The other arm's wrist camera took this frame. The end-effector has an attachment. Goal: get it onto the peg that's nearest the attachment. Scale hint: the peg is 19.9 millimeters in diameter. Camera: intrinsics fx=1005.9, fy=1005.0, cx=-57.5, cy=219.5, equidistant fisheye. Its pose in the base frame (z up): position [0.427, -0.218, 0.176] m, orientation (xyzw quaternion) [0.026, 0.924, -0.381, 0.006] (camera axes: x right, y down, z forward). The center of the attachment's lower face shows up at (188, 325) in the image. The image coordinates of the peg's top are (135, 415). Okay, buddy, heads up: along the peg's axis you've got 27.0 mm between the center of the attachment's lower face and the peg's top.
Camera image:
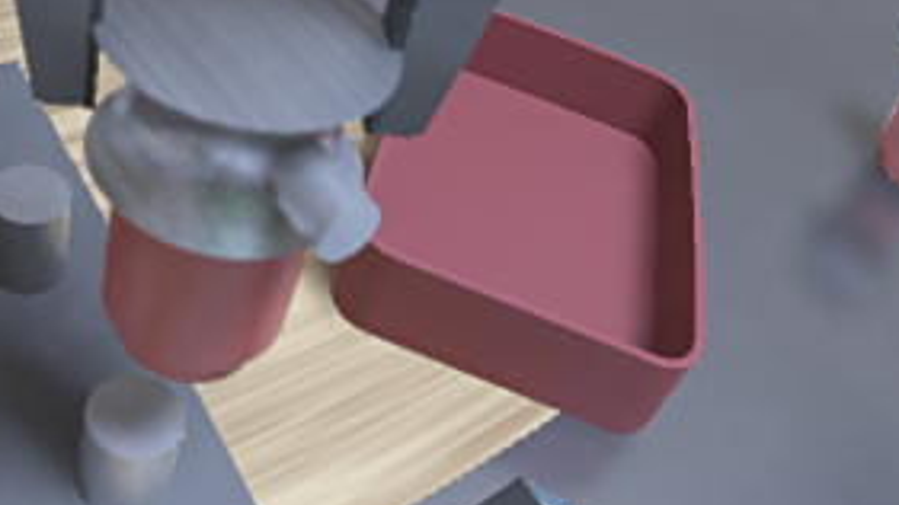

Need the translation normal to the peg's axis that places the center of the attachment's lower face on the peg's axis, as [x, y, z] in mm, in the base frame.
[6.1, 0.2, 0.0]
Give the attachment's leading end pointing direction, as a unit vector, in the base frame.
[-0.01, -0.01, -1.00]
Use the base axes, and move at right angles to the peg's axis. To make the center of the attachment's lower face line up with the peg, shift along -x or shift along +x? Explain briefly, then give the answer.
Move right ≈ -5.6 mm, along [-0.93, 0.35, 0.00]
Move farther from the camera ≈ -2.3 mm, along [-0.35, -0.93, 0.00]
x: -5.6 × -0.93 + -2.3 × -0.35 = 6.0 mm
Answer: +x
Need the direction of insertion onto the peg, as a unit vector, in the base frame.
[0.00, 0.00, -1.00]
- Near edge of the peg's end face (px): (125, 457)
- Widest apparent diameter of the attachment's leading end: 144 px
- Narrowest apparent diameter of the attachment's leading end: 112 px
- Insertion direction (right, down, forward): [0.03, 0.70, 0.71]
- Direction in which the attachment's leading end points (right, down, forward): [0.04, 0.70, 0.71]
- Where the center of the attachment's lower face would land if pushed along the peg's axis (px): (166, 412)
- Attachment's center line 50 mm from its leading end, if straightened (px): (238, 98)
